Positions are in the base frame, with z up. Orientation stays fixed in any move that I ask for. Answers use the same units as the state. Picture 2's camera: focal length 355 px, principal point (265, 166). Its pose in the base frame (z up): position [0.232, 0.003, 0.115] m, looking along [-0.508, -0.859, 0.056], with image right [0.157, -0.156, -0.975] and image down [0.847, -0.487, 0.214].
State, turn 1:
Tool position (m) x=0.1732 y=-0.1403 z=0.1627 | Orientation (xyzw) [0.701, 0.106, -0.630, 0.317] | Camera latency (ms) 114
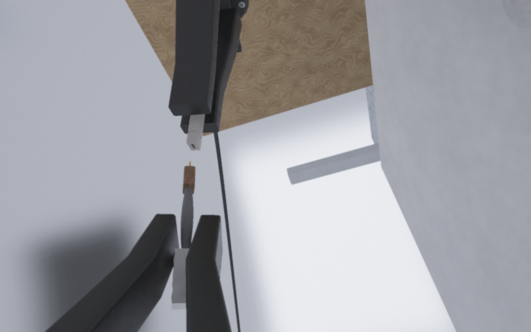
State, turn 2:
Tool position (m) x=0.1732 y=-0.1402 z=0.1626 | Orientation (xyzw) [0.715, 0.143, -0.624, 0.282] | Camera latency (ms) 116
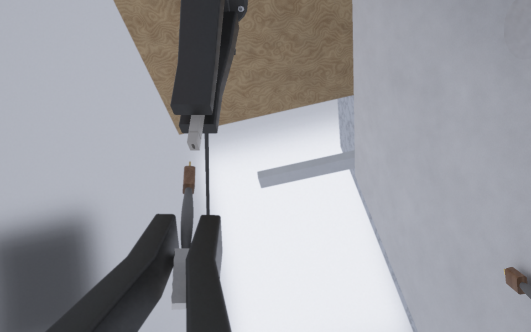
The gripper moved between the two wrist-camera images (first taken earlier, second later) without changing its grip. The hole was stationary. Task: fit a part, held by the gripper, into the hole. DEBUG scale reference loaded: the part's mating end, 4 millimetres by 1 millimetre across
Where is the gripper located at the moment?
x=0.1732 y=-0.1402 z=0.1626
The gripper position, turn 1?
x=0.1732 y=-0.1403 z=0.1627
